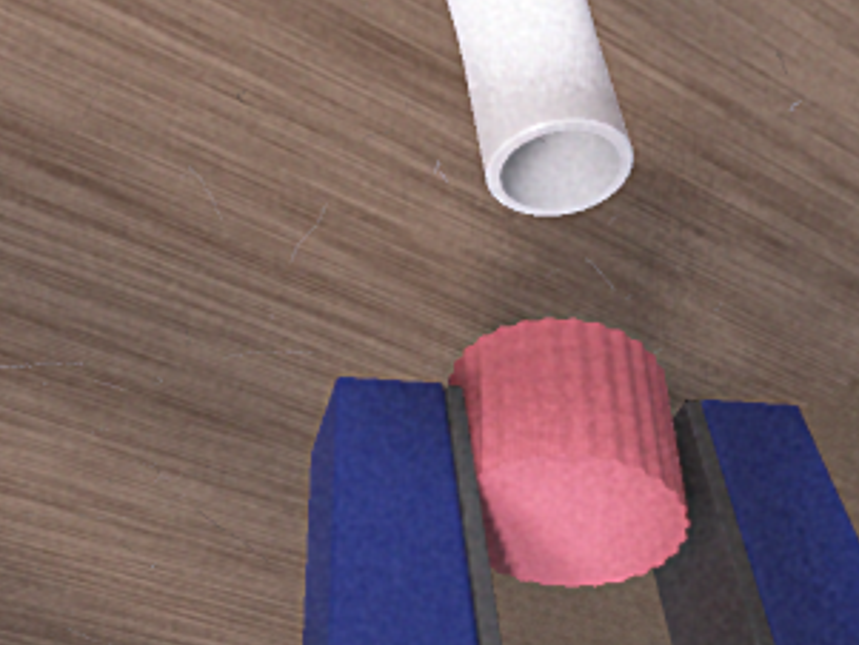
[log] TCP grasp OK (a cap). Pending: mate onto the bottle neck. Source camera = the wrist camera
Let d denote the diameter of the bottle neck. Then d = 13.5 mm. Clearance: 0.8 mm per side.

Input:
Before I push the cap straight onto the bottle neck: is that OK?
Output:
No. Tilt the cap's rear end 6° right and 8° to the far side, pivoting on its leading end. Shift the cap 4.8 mm right and 12.5 mm to the near side. Then guide it straight on.
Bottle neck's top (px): (559, 171)
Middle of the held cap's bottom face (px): (555, 388)
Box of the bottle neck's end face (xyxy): [487, 120, 633, 217]
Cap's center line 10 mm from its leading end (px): (562, 483)
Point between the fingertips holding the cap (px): (550, 431)
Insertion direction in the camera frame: [-0.02, -0.71, 0.71]
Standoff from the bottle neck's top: 14.8 mm
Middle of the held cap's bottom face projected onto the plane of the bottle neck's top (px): (528, 259)
